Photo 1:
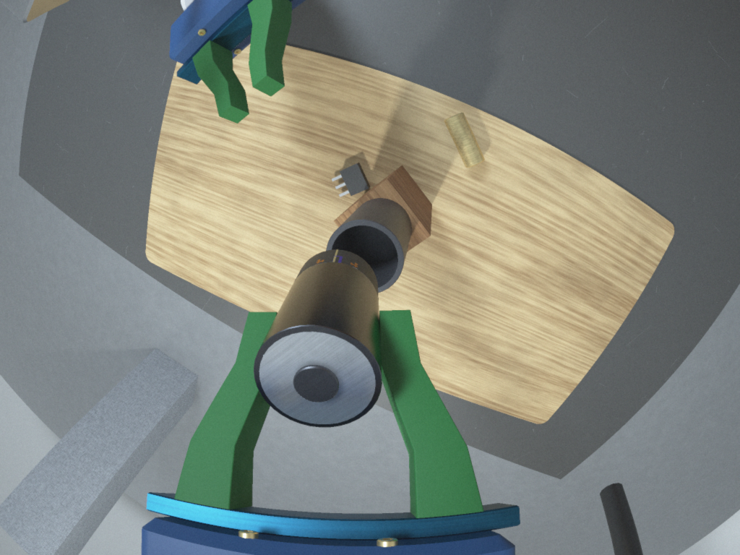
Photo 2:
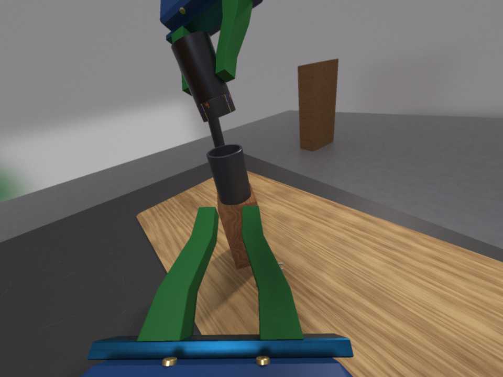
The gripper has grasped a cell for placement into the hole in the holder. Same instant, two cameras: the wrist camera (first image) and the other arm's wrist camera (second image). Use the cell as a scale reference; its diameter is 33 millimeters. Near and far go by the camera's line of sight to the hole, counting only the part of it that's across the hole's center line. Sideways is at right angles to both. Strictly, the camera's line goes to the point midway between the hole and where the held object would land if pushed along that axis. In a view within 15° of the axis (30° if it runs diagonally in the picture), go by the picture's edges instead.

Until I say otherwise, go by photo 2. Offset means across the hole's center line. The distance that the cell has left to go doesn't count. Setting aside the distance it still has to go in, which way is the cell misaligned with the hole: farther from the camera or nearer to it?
Nearer
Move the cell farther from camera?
Yes
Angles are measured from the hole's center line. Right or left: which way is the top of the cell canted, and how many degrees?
Left, 9 degrees
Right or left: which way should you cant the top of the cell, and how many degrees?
Right, 9 degrees
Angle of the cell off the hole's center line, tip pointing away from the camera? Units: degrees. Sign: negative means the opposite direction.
-5
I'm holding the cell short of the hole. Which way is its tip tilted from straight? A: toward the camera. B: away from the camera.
A
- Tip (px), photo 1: (337,288)
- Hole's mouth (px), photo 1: (363,258)
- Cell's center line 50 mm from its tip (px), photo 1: (321,358)
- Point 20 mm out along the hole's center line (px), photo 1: (355,274)
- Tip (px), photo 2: (219,116)
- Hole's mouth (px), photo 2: (224,150)
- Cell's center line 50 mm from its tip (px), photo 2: (196,56)
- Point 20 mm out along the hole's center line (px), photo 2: (219,131)
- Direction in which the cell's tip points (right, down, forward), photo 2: [0.32, 0.84, 0.44]
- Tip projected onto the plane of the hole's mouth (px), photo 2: (227,150)
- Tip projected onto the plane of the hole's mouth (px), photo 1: (355,259)
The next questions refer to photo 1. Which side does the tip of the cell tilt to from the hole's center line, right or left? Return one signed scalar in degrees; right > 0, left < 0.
-8
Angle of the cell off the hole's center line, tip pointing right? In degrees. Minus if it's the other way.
-8
